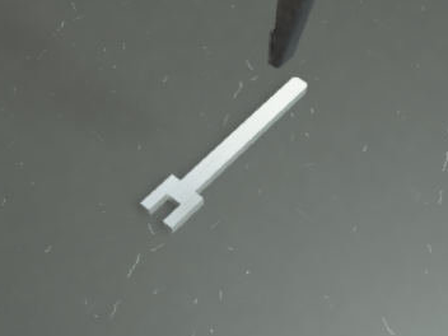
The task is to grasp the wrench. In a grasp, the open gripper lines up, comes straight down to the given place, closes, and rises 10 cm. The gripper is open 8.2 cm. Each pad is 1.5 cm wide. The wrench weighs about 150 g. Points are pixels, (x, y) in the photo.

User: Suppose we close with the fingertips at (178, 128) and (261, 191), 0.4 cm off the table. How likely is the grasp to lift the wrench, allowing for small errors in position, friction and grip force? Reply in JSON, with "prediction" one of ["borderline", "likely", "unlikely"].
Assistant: {"prediction": "likely"}
